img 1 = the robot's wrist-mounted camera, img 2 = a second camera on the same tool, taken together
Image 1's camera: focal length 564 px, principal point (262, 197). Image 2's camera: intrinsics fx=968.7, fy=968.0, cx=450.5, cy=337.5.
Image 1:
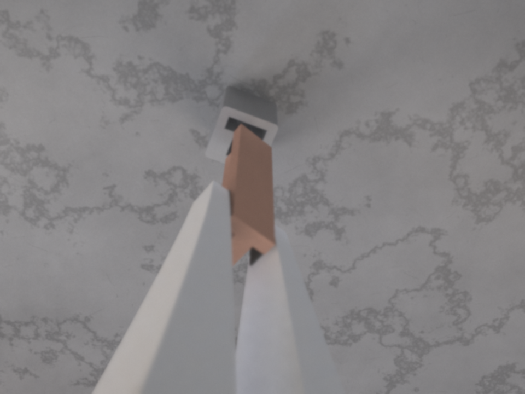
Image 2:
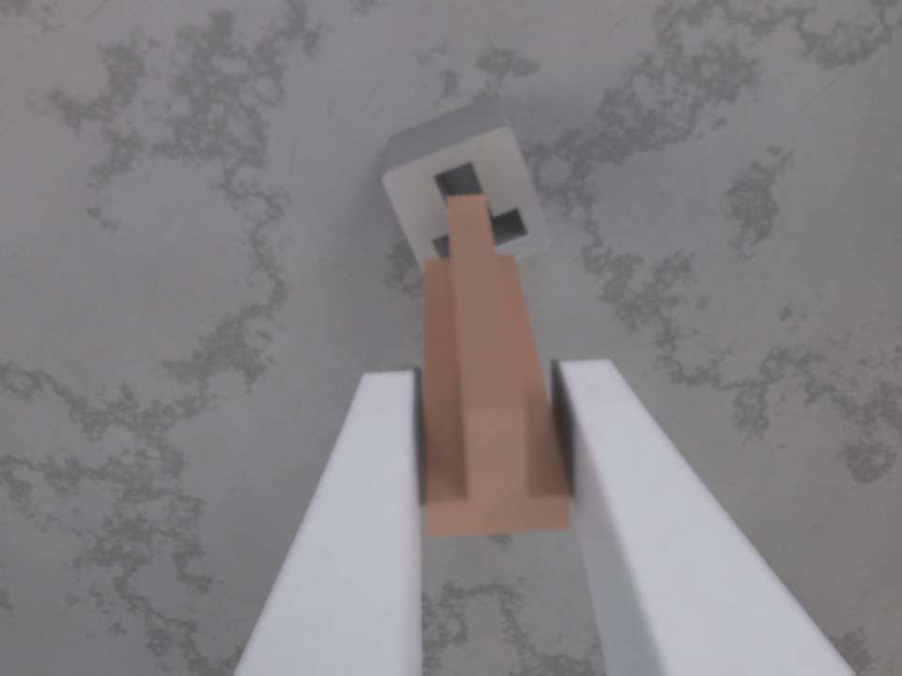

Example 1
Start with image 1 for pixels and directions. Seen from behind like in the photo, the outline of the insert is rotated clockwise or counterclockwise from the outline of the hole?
clockwise

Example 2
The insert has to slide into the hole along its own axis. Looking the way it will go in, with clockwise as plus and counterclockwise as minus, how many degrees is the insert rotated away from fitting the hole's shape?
+19°

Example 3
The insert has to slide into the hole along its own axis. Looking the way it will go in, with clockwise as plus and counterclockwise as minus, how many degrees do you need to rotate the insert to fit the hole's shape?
-19°

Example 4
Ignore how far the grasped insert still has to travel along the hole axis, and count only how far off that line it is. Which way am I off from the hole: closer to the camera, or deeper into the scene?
Closer to the camera.

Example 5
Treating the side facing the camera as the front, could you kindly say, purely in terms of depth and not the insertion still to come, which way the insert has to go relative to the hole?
Toward the back

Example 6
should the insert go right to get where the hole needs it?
no

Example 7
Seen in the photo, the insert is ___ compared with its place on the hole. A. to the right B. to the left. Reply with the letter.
A

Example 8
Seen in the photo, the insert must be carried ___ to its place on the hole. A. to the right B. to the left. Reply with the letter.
B
